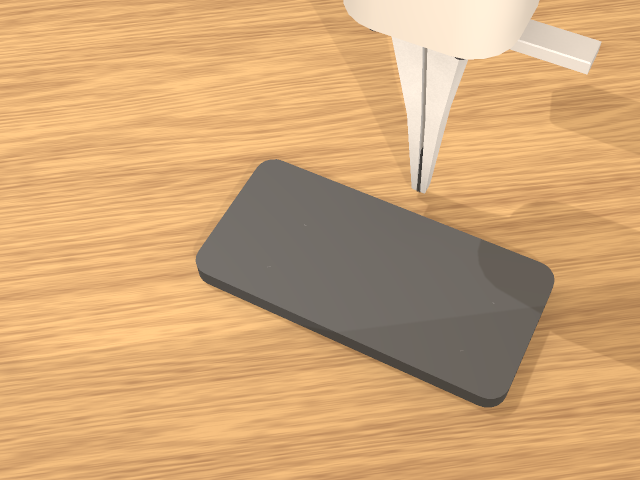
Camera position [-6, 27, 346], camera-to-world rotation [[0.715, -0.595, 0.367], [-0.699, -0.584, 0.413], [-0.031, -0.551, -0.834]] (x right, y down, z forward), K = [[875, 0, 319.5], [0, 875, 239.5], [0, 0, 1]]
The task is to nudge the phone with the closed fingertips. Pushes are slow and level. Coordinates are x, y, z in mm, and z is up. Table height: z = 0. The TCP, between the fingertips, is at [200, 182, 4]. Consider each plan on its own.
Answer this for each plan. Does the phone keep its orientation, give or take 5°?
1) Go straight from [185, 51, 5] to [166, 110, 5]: Yes
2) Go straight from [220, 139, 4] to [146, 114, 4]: No
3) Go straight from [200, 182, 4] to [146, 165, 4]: Yes
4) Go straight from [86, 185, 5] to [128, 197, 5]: No
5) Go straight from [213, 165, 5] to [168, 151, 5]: No
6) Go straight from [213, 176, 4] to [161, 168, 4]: Yes
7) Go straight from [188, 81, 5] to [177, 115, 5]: Yes
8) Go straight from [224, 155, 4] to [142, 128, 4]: No
